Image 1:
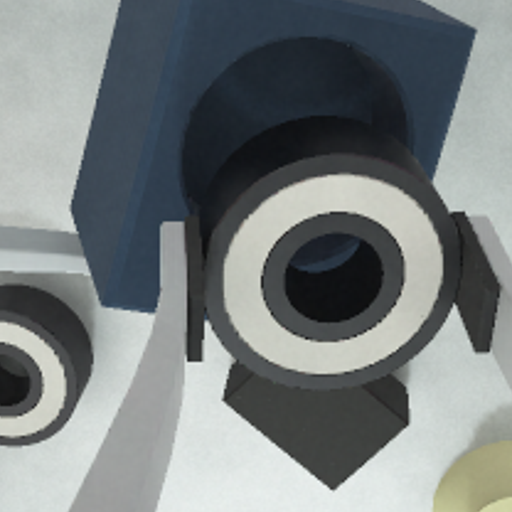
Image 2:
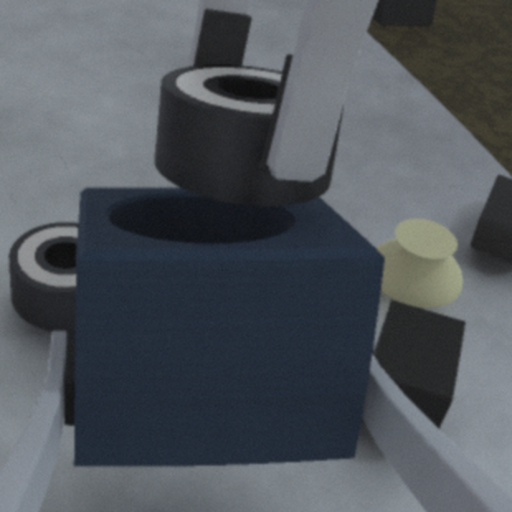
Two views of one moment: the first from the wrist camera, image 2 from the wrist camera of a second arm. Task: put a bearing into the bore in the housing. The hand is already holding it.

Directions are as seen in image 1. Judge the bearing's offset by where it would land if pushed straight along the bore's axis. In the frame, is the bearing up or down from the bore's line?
It's down from the line in the frame.

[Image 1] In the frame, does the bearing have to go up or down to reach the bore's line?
It has to go up in the frame.

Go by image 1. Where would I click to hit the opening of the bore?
(299, 154)

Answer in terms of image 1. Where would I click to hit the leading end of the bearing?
(317, 230)

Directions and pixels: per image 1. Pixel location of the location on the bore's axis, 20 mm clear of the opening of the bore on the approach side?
(340, 198)

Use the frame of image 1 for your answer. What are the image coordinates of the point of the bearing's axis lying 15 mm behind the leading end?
(331, 271)

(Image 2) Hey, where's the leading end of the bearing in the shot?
(242, 168)

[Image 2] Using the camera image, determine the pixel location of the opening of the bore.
(200, 214)

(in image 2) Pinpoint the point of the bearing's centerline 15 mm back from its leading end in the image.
(251, 100)

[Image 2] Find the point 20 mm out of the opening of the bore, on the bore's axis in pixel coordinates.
(203, 119)

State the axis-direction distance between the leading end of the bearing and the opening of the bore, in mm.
9.4 mm

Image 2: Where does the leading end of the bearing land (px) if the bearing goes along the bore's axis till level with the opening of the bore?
(240, 211)

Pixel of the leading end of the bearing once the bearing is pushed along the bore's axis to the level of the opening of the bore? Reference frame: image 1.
(300, 208)
